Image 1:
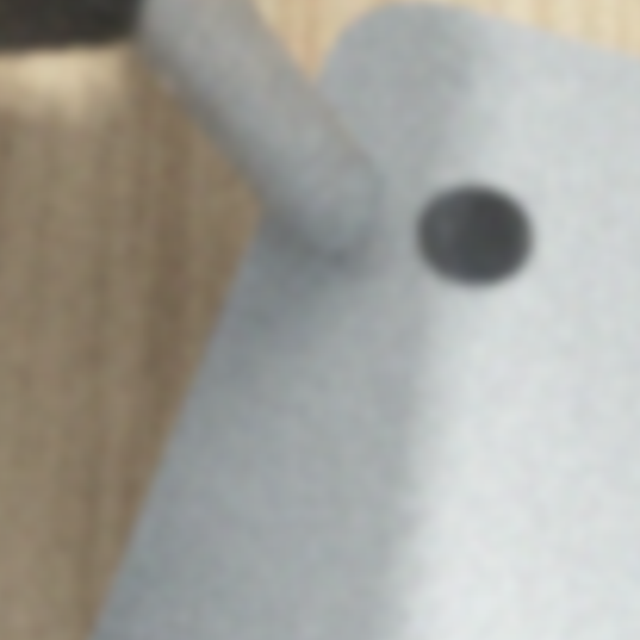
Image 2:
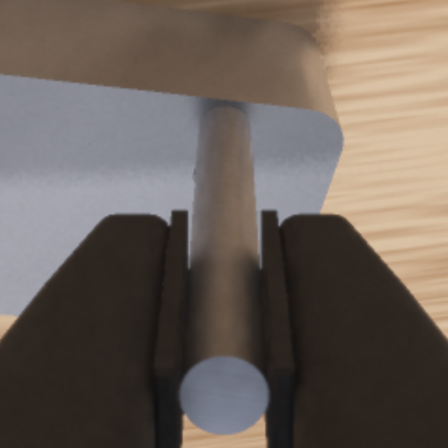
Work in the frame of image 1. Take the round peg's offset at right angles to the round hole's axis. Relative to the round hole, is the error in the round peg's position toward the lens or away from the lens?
Away from the lens
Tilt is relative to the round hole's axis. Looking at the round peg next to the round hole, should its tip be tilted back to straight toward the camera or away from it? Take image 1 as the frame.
Its tip should be tilted back toward the camera.
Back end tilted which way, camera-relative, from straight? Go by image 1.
Toward the camera.
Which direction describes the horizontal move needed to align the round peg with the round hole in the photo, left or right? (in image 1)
Right
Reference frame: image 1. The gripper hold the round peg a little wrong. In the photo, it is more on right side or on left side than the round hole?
Left side
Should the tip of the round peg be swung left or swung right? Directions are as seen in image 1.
It should be swung left.
